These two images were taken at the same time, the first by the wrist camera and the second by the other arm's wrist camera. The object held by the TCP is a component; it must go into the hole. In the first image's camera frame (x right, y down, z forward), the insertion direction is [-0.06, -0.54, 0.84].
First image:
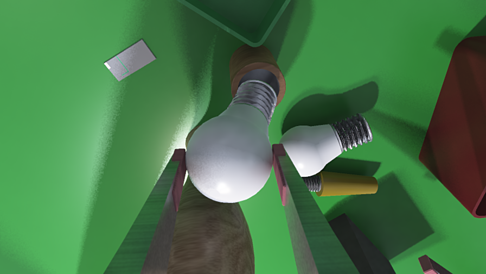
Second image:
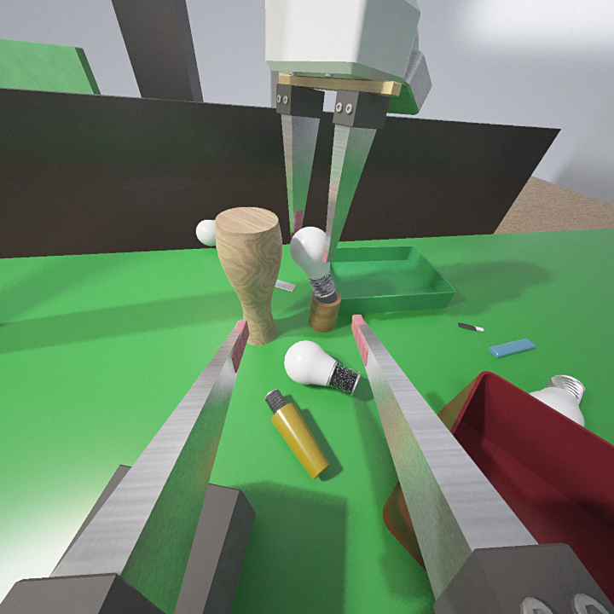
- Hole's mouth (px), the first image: [258, 89]
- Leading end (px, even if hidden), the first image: [257, 96]
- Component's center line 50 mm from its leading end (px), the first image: [231, 153]
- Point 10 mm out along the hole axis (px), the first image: [260, 96]
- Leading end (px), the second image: [325, 291]
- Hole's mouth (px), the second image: [326, 296]
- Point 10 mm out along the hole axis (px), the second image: [327, 289]
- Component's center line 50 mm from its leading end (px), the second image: [311, 252]
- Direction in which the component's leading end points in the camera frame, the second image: [0.31, 0.77, 0.56]
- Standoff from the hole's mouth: 6.6 mm
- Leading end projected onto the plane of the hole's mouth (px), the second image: [324, 295]
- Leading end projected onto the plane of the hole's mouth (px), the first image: [256, 92]

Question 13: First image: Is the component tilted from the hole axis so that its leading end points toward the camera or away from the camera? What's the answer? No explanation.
Toward

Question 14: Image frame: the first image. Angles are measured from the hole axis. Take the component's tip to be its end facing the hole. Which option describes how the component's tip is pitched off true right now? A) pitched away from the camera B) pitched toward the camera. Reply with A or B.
B

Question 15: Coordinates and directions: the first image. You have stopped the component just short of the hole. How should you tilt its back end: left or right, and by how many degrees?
Right, 23°

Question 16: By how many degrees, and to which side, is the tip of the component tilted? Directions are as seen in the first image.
23° to the right

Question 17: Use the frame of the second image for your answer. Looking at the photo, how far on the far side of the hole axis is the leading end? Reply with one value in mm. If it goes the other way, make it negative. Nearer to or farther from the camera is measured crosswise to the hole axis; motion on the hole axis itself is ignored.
-0.4
